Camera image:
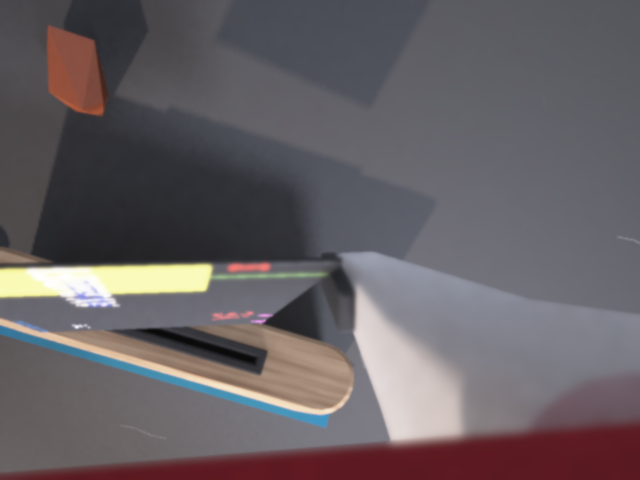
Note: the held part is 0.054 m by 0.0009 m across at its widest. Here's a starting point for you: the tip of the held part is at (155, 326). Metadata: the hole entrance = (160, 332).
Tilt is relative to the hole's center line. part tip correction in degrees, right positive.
4
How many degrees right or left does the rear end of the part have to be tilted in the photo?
4° left.
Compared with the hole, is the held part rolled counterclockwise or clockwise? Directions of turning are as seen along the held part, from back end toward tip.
Counterclockwise
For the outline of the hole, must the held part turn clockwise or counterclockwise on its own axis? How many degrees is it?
Clockwise, 19°
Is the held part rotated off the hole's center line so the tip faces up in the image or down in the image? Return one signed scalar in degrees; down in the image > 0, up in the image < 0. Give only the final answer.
-1
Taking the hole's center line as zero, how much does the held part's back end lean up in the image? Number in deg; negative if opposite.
-1
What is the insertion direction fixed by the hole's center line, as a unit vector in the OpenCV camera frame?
[-0.15, 0.26, 0.95]
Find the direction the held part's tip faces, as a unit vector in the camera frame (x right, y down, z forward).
[-0.22, 0.23, 0.95]
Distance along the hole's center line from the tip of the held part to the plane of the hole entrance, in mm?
Can't tell exactly from nearly end-on: roughly 0 to 19 mm. A look from the side would help.
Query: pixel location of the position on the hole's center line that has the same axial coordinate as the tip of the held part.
(154, 327)
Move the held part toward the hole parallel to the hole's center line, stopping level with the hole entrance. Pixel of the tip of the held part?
(161, 331)
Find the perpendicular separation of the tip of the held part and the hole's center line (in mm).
0 mm
